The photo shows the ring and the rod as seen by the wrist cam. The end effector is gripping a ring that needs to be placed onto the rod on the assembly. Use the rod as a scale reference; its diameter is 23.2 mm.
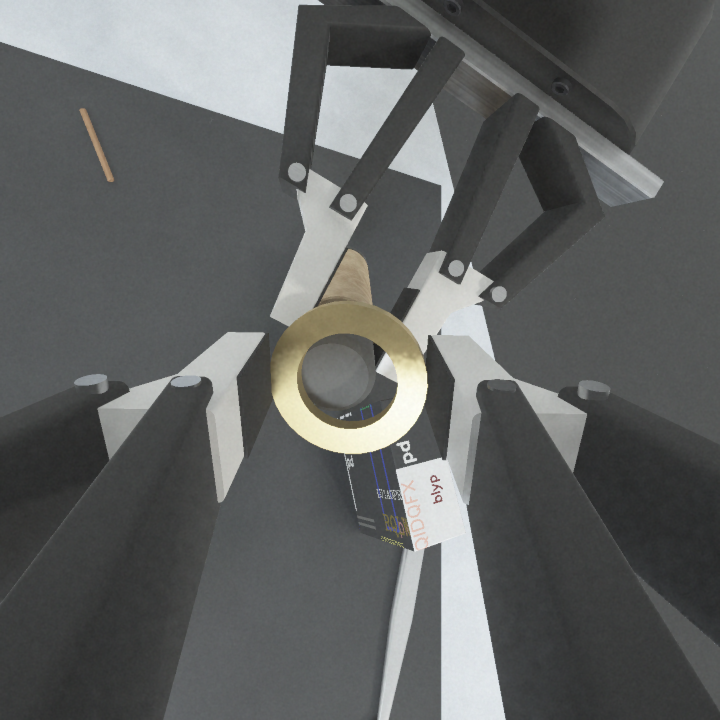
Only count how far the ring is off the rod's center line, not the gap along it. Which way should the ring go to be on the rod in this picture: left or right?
left
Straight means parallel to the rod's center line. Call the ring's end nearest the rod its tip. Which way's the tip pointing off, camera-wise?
Away from the camera.
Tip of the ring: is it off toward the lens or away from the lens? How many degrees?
Away from the lens, 5°
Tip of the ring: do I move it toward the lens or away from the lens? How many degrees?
Toward the lens, 5°
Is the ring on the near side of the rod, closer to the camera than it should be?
Yes
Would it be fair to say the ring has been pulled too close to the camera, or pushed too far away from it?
pulled
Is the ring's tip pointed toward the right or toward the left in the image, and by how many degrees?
Toward the right, 8°
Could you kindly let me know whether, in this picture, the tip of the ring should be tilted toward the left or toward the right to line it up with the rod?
The tip should be tilted toward the left.
